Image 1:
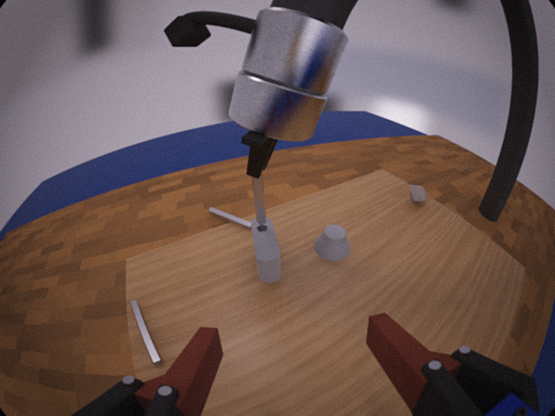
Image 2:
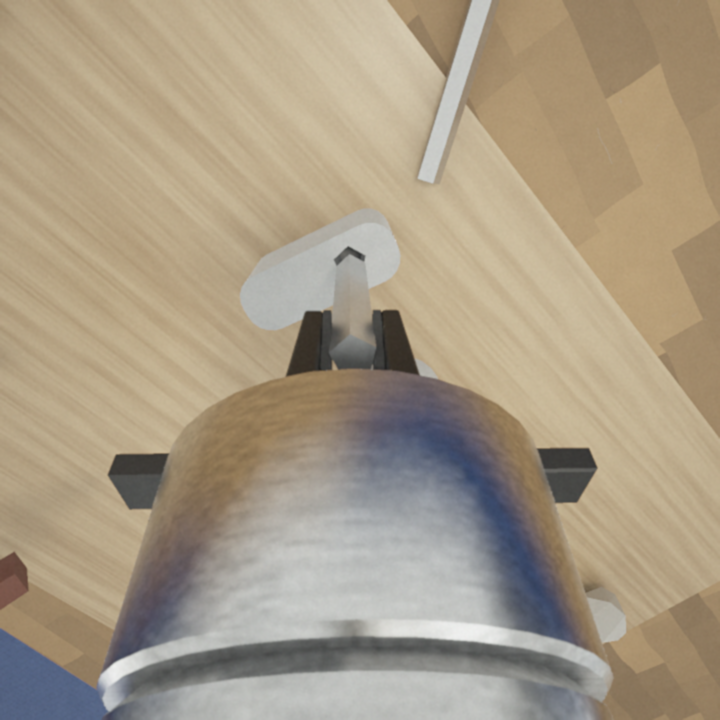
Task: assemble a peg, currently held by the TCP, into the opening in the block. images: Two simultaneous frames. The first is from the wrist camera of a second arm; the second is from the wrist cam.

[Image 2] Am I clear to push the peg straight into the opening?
Yes. It's lined up and straight, so guide it straight in.
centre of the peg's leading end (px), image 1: [261, 221]
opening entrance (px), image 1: [262, 228]
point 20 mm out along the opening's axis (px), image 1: [260, 215]
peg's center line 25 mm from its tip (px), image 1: [259, 203]
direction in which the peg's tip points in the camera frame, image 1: [0.03, 0.81, 0.59]
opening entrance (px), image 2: [350, 262]
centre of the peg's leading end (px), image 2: [351, 269]
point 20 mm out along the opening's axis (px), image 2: [350, 275]
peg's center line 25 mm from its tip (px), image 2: [351, 287]
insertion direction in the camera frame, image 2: [-0.02, -0.42, 0.91]
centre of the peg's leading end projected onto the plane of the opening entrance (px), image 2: [351, 263]
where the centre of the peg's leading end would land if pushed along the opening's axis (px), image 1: [262, 227]
